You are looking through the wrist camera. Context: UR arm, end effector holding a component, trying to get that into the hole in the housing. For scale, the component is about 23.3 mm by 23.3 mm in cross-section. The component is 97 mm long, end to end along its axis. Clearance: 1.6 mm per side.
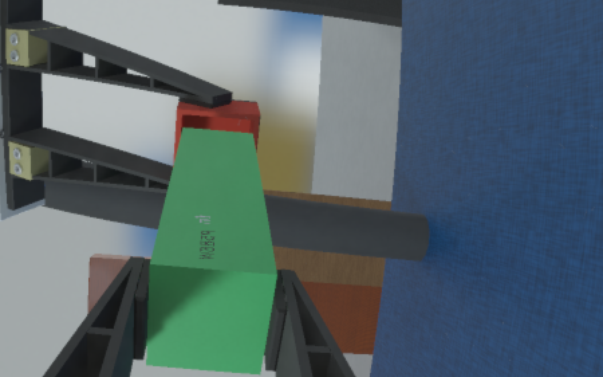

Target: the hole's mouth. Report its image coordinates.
(215, 151)

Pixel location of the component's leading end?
(215, 163)

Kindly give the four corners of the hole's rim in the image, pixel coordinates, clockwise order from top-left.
(182, 114), (254, 120), (247, 187), (177, 181)

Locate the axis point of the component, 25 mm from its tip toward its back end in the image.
(214, 189)

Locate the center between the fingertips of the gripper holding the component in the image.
(209, 293)

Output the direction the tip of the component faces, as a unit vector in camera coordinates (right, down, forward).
[0.06, -0.48, 0.87]

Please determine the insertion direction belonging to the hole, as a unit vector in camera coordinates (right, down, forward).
[0.06, -0.48, 0.87]

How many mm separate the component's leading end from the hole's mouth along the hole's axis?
20.5 mm

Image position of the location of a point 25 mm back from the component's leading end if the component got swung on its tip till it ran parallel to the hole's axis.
(214, 189)

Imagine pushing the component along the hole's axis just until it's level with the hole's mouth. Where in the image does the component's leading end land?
(215, 146)

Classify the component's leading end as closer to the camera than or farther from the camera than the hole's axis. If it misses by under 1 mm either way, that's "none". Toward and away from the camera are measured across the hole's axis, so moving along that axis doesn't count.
closer

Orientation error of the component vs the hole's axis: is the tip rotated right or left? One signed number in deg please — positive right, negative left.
0
